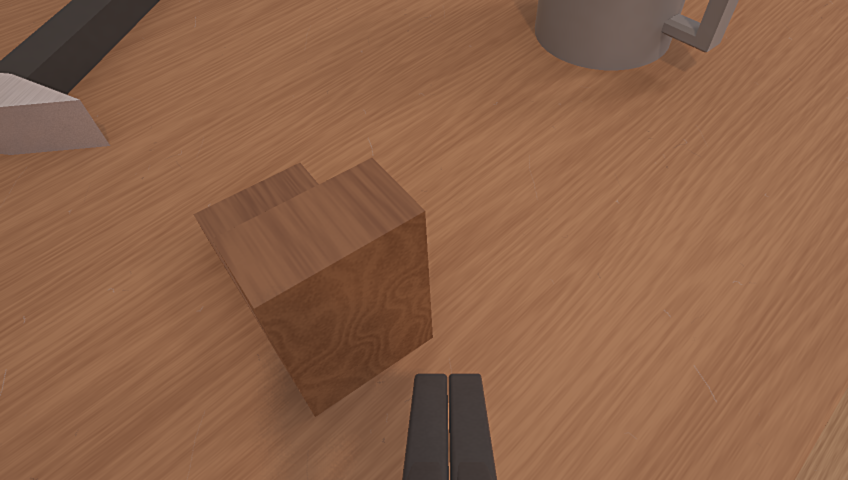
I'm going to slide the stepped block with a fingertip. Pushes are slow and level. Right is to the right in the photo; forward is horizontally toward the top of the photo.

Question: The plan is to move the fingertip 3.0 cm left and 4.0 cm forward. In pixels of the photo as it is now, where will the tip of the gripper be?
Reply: (334, 255)

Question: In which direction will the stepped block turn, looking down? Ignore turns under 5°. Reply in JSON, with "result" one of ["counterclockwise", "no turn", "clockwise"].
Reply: {"result": "no turn"}
